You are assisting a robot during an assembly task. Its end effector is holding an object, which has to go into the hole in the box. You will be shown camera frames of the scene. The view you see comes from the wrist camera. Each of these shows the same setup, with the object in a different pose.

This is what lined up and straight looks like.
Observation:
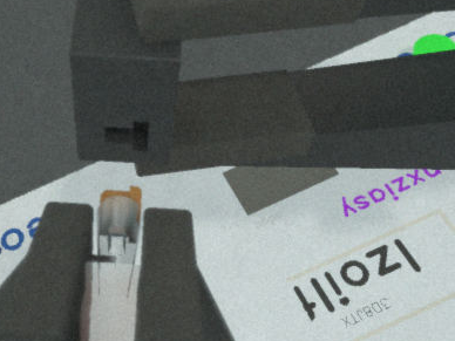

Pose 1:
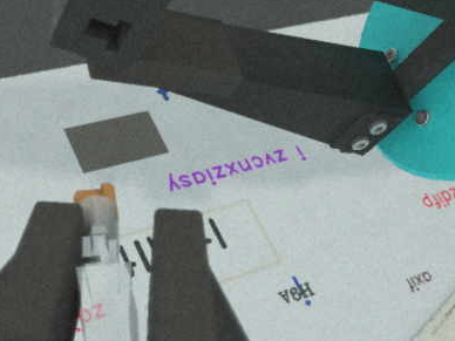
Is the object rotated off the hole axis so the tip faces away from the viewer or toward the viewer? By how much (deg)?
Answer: 1° toward
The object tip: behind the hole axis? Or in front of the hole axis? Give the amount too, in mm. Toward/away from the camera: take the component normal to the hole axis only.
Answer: 3.5 mm behind
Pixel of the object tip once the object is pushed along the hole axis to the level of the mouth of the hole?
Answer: (99, 45)
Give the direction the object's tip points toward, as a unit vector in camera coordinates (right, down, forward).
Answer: [-0.13, -0.85, 0.50]

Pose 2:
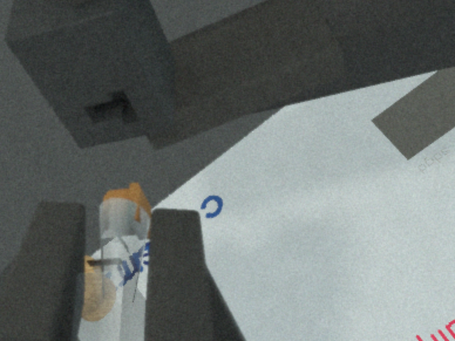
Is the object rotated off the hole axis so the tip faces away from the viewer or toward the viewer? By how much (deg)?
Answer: 3° toward
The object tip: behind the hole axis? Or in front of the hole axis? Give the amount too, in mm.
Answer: 9.0 mm behind
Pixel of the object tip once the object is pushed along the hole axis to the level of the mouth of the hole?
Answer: (130, 145)
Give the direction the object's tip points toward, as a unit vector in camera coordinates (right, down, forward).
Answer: [0.06, -0.89, 0.46]

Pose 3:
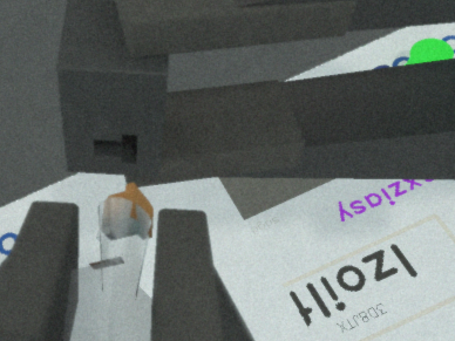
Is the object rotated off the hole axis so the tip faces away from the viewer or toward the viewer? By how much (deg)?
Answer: 0°
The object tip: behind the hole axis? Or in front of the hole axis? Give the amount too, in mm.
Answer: 1.0 mm in front
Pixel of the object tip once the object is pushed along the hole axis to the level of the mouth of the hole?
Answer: (130, 146)
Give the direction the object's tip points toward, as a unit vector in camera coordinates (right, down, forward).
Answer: [0.05, -0.84, 0.54]

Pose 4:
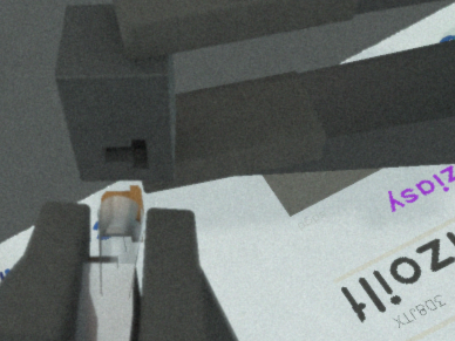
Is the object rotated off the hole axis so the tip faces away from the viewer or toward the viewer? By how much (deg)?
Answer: 0°
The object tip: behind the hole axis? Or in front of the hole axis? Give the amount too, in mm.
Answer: 0.3 mm behind
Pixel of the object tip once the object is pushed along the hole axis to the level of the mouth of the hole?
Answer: (126, 155)
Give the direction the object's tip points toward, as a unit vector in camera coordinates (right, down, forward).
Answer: [0.05, -0.84, 0.54]

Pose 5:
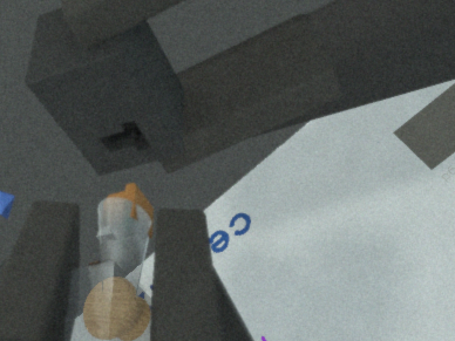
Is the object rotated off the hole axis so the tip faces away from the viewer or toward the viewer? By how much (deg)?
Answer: 0°
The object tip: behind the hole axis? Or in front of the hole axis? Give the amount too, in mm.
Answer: 0.6 mm in front
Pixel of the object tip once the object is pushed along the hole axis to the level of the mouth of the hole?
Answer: (131, 138)
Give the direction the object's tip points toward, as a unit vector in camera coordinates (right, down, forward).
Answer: [0.05, -0.84, 0.54]

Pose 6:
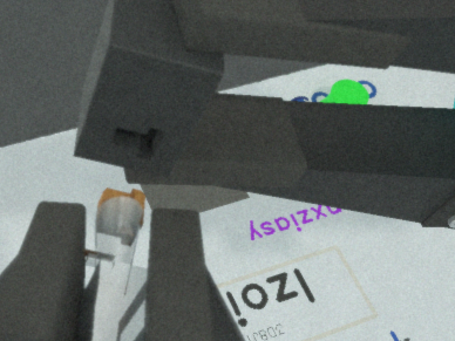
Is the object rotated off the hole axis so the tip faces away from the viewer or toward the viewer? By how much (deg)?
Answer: 1° away
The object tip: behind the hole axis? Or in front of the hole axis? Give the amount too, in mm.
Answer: 7.0 mm behind
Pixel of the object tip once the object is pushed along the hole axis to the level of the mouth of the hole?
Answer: (123, 164)
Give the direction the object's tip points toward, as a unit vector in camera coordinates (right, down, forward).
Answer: [0.06, -0.83, 0.56]
